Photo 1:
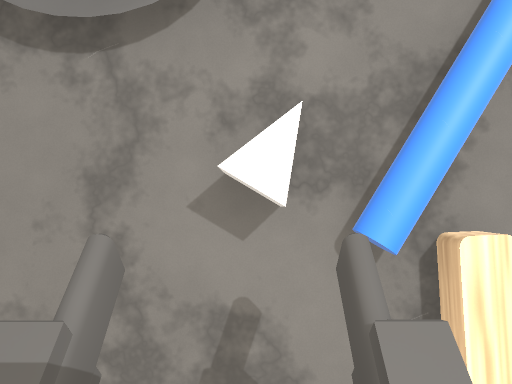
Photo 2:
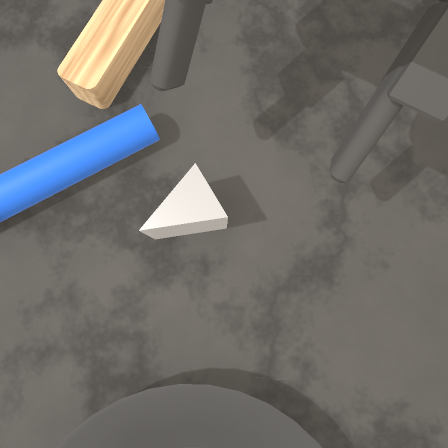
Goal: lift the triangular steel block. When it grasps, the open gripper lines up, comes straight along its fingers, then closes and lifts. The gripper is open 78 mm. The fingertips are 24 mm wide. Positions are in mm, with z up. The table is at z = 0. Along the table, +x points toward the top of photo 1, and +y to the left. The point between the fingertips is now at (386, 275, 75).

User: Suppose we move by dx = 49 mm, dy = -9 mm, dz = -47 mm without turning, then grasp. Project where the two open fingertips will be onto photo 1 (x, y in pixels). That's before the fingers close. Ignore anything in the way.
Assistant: (175, 138) and (334, 137)

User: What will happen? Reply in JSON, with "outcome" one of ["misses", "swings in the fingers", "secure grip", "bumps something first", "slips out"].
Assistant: {"outcome": "secure grip"}

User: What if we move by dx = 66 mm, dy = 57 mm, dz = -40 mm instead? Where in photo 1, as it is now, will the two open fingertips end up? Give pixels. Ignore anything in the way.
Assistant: (33, 101) and (198, 100)

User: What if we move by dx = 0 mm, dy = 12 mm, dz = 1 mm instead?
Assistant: (86, 252) and (305, 251)

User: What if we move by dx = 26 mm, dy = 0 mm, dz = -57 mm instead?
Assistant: (161, 187) and (313, 187)

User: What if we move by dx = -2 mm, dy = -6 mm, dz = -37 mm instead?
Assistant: (164, 245) and (334, 244)

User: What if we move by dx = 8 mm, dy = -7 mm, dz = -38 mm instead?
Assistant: (165, 224) and (334, 224)

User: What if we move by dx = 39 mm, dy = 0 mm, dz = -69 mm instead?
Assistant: (167, 163) and (310, 163)

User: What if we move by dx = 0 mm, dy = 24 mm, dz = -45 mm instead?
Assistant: (106, 240) and (268, 240)
